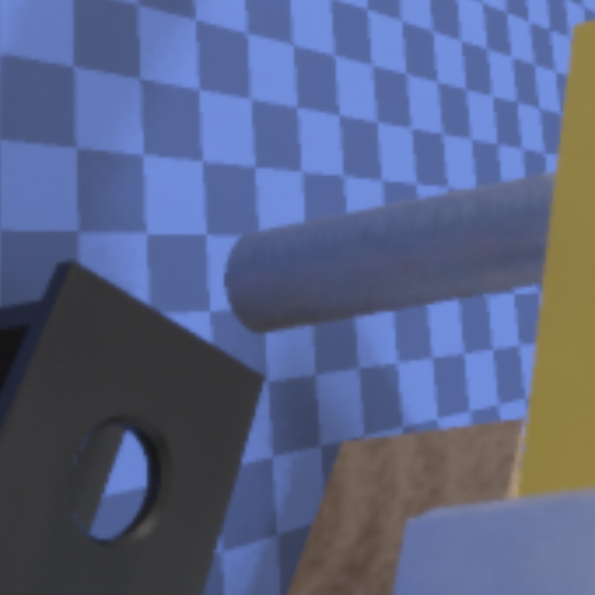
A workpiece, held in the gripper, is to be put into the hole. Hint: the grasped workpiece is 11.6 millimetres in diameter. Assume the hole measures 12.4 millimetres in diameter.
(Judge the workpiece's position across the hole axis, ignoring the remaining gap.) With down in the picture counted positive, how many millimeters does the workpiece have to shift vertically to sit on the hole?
19.2 mm
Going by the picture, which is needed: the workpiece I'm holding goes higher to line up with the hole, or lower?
lower
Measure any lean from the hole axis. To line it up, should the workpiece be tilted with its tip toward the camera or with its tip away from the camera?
Tilt it 5° with its tip away from the camera.
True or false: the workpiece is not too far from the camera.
False
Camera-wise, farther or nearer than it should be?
Farther
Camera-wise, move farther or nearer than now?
Nearer
